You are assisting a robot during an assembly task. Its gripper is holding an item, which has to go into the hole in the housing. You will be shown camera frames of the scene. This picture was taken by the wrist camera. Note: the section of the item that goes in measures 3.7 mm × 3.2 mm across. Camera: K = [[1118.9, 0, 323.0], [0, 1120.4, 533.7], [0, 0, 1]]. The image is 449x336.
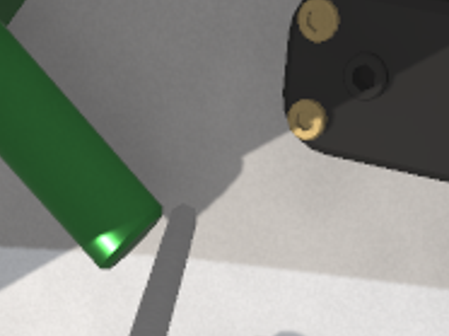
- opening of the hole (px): [363, 77]
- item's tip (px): [184, 216]
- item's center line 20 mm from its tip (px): [168, 268]
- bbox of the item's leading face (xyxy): [172, 203, 196, 229]
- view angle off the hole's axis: 19 degrees
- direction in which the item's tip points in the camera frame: [-0.01, -0.55, 0.84]
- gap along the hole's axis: 4.1 cm
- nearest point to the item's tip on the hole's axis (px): [265, 130]
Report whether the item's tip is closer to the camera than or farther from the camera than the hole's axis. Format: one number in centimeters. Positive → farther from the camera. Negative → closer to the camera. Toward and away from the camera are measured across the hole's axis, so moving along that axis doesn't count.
1.6
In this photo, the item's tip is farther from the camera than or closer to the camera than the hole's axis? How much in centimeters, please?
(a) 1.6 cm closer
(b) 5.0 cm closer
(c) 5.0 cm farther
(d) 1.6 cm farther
d
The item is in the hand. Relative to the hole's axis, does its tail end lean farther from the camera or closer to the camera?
closer
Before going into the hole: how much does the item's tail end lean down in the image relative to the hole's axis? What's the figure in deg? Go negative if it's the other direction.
12
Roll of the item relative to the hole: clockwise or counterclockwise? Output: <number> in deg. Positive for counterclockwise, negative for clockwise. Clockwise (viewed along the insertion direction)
7
